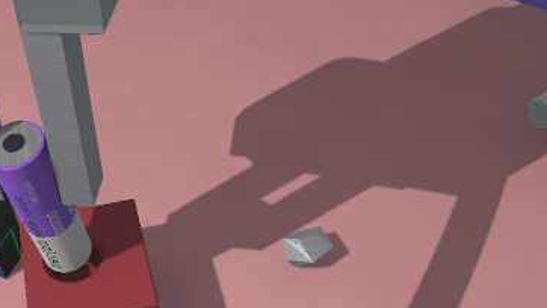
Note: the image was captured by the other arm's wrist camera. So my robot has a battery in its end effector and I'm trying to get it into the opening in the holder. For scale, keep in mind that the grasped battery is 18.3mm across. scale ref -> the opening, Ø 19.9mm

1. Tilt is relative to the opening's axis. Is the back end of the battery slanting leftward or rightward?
It slants leftward.

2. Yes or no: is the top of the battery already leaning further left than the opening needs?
yes

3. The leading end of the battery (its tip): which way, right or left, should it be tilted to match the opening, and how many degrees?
Left, 6°

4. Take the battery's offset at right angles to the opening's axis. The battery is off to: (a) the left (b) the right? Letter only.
a

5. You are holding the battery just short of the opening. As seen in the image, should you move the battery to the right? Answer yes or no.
Yes

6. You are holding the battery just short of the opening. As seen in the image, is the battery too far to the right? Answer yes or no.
No

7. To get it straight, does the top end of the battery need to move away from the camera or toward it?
Away
